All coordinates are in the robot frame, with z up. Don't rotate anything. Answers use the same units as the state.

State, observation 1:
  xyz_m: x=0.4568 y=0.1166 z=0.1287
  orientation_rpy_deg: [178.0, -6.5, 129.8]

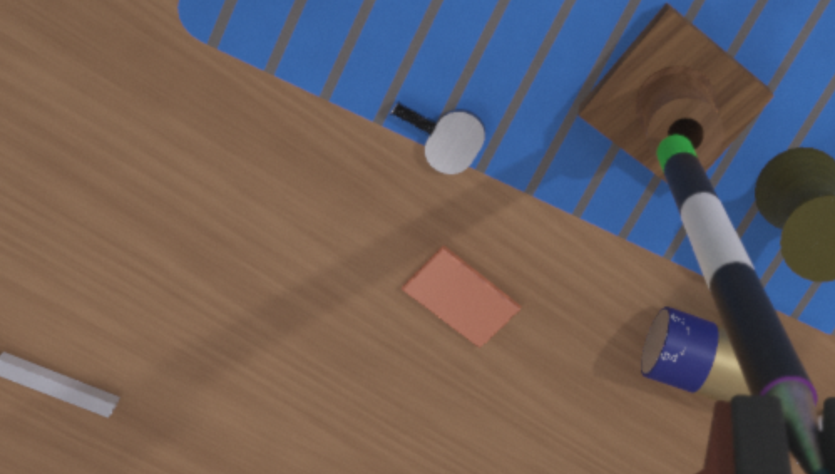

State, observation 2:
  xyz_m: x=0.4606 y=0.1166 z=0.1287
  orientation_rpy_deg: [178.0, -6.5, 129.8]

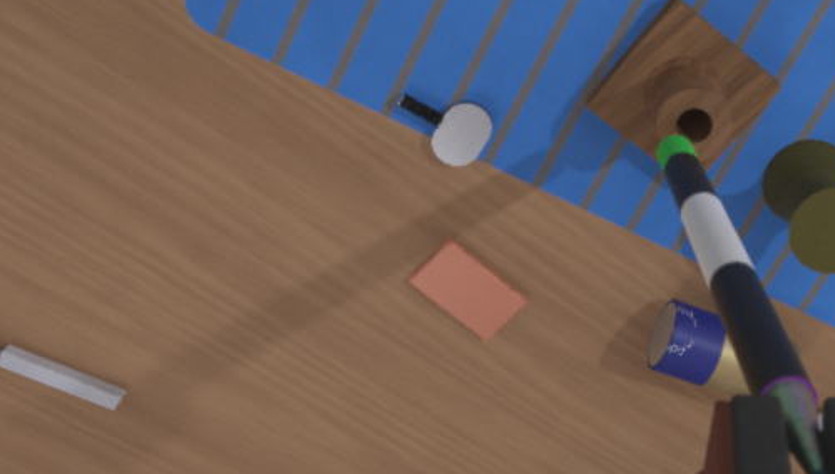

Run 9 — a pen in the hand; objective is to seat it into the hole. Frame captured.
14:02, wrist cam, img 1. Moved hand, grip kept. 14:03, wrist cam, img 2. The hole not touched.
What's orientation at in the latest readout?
[178.0, -6.5, 129.8]

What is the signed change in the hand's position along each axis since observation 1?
x=0.0038 y=0.0000 z=0.0000

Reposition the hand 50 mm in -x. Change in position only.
x=-0.0500 y=0.0000 z=0.0000
